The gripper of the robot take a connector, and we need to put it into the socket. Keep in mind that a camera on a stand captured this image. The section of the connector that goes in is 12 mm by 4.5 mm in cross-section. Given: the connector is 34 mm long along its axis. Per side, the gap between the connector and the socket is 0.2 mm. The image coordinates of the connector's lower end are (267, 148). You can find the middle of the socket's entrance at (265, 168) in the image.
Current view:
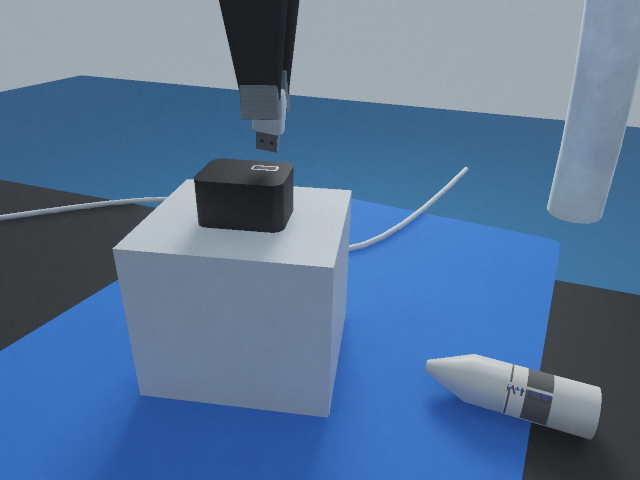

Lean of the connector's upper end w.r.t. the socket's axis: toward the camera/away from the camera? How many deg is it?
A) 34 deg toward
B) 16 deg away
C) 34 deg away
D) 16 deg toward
D
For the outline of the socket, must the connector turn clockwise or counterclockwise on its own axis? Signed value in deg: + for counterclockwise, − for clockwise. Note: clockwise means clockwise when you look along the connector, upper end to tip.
1
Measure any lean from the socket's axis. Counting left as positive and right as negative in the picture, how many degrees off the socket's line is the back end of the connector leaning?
-4°
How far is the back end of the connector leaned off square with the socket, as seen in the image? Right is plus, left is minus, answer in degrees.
4°
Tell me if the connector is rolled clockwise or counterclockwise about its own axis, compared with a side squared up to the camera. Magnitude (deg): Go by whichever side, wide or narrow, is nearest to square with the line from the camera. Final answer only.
Clockwise, 13 deg
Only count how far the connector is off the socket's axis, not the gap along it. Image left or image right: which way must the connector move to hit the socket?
Image left
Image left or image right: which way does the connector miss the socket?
Image right
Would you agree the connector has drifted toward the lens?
No
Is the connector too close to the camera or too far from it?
Too far
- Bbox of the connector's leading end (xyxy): [255, 144, 279, 153]
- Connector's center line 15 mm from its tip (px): (268, 124)
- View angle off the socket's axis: 71 deg
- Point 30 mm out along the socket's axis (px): (263, 112)
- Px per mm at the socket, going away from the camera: 0.6
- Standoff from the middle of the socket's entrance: 0.94 cm
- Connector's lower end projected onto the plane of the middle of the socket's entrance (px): (267, 165)
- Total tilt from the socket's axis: 17 deg
